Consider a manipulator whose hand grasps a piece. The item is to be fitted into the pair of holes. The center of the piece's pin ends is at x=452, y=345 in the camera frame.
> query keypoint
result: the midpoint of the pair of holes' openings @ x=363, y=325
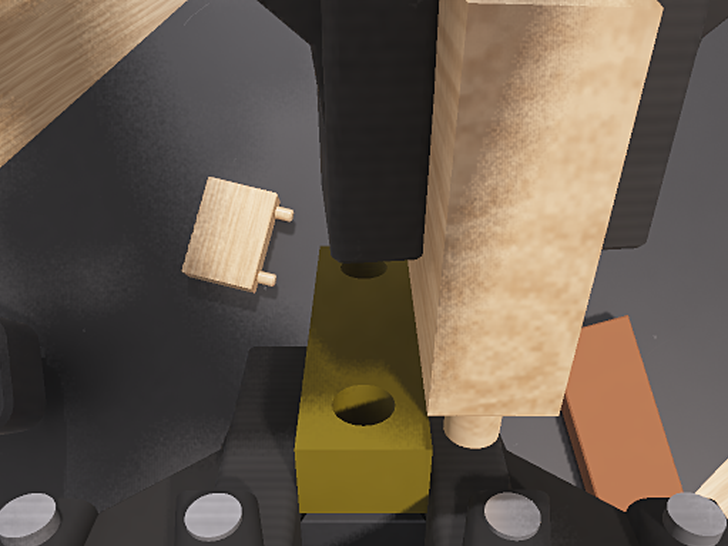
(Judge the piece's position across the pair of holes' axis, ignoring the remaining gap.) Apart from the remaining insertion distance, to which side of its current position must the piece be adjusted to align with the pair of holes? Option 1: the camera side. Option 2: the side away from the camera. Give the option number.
2

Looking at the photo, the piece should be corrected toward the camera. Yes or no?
No

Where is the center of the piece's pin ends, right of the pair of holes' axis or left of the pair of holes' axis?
right

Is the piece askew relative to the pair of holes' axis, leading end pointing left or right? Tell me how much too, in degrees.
left, 1 degree

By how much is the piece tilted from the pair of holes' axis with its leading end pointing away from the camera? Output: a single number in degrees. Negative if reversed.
0

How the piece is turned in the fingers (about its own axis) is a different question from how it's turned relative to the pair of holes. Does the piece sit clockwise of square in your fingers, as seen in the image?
Yes
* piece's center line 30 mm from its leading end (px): x=490, y=23
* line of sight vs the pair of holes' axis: 57 degrees
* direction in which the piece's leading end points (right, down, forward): [-0.03, 0.81, 0.58]
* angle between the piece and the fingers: 2 degrees

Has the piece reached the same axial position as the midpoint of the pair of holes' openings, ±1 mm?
yes
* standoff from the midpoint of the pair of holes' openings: 0.3 mm
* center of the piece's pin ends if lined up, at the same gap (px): x=363, y=323
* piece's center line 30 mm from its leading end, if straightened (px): x=484, y=22
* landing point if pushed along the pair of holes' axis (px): x=452, y=347
